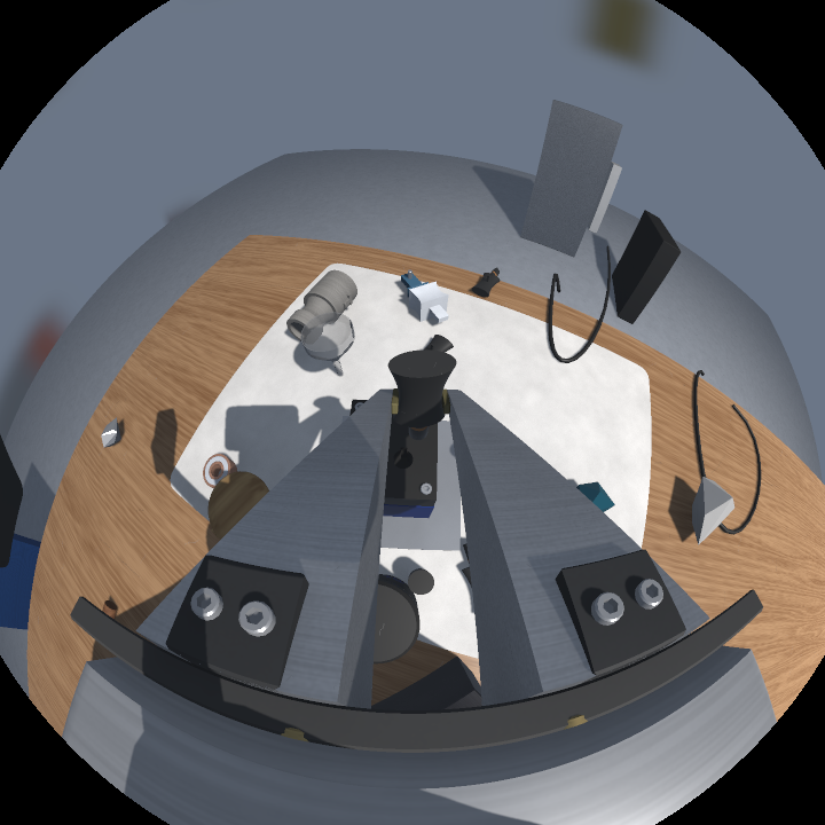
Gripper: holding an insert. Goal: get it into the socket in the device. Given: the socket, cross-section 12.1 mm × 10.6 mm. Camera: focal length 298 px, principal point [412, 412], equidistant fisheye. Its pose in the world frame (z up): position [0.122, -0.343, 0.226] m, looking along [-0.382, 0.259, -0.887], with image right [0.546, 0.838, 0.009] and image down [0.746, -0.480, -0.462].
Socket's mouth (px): [403, 459]
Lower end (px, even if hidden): [418, 431]
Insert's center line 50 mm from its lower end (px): [422, 373]
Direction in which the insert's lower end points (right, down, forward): [-0.01, 0.46, 0.89]
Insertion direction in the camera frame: [-0.01, 0.46, 0.89]
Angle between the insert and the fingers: 57 deg
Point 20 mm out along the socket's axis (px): [402, 445]
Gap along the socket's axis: 0.016 m
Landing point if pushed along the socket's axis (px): [417, 443]
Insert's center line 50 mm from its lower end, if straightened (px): [422, 373]
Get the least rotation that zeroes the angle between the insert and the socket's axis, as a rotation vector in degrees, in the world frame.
[0, 0, 0]
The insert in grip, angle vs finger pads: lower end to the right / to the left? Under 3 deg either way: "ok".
ok
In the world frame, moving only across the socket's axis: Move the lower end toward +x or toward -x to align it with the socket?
+x
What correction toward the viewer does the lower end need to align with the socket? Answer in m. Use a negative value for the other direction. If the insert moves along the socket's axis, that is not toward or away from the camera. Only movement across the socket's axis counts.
+0.009
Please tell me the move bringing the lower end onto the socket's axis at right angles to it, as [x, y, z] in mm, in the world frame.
[3.3, -11.3, 0.0]
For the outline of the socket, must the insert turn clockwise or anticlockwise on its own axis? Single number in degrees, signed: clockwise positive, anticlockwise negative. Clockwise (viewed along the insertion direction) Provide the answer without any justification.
+8
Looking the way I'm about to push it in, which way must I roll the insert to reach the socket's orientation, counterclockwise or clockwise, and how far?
Clockwise, 8°.
